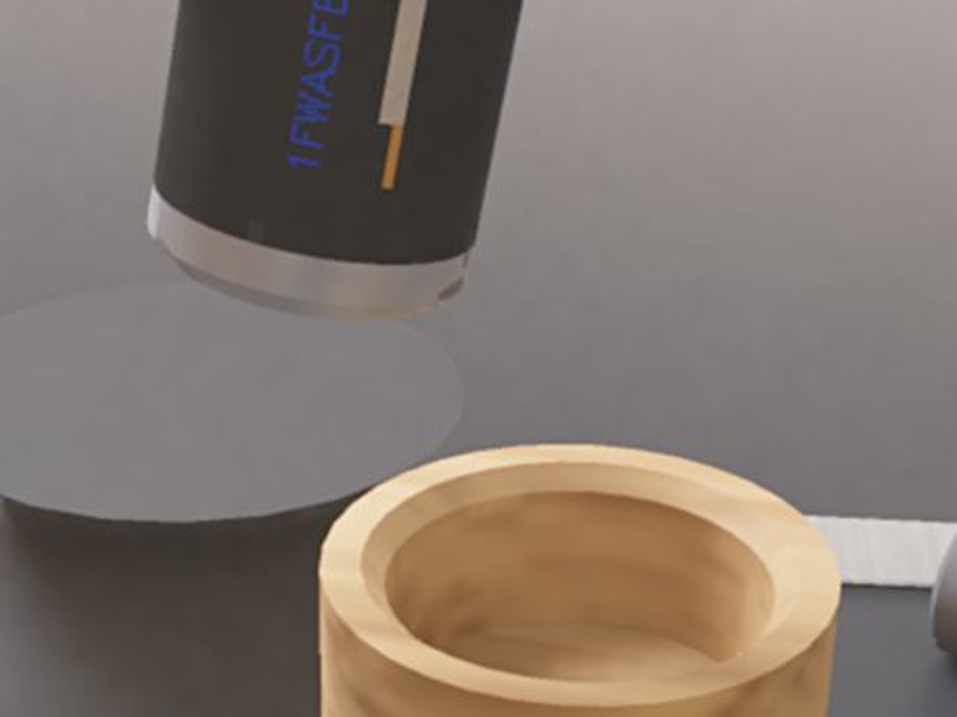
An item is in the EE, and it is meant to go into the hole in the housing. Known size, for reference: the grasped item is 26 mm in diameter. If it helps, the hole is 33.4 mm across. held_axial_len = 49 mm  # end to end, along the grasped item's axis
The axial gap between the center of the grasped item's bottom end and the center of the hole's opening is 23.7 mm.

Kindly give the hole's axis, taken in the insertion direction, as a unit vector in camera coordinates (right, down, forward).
[-0.06, 0.88, 0.47]
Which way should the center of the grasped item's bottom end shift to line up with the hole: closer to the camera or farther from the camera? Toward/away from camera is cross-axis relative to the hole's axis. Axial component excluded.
Closer
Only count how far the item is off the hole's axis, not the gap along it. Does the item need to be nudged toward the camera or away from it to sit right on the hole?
Toward it
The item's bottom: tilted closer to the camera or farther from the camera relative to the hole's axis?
Closer
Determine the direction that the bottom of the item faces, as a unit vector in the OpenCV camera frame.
[-0.22, 0.90, 0.37]
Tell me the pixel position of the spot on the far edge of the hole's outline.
(574, 471)
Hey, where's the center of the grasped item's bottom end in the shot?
(305, 271)
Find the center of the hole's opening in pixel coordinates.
(582, 563)
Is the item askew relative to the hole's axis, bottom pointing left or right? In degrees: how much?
Left, 10°
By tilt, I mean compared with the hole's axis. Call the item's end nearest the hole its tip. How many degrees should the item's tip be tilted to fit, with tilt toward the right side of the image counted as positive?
10°
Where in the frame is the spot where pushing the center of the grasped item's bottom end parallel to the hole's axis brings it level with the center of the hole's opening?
(309, 524)
